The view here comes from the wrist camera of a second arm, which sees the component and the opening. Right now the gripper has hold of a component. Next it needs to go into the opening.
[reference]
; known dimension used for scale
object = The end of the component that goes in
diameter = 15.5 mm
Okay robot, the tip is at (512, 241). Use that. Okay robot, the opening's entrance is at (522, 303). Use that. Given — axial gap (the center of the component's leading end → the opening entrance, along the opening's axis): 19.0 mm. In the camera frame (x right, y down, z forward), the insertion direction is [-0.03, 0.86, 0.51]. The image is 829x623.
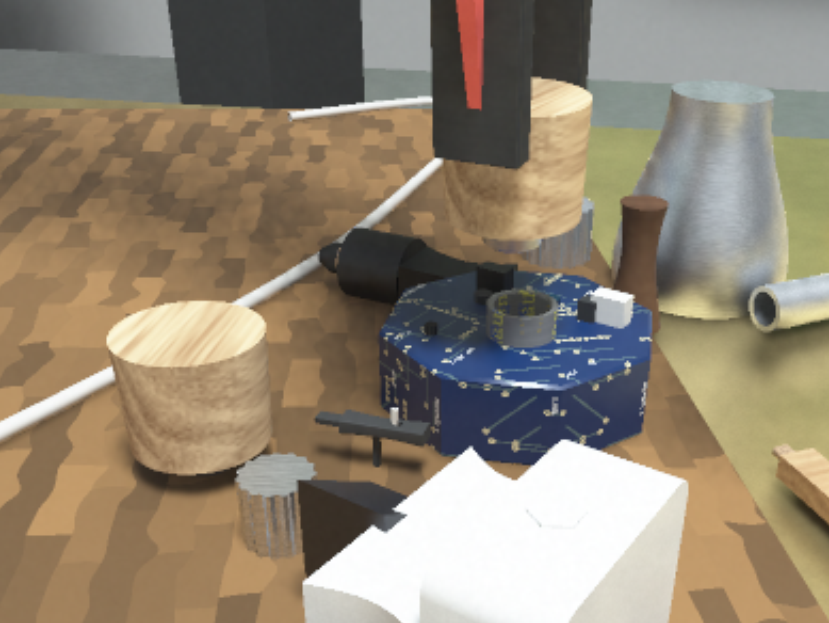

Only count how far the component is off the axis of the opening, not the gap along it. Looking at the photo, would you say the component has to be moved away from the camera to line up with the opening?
Yes
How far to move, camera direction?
3.5 mm away from the camera.
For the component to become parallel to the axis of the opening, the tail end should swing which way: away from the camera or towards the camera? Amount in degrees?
2° away
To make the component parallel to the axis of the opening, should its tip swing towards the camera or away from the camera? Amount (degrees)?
2° towards
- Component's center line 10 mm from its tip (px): (513, 204)
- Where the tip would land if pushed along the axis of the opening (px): (509, 308)
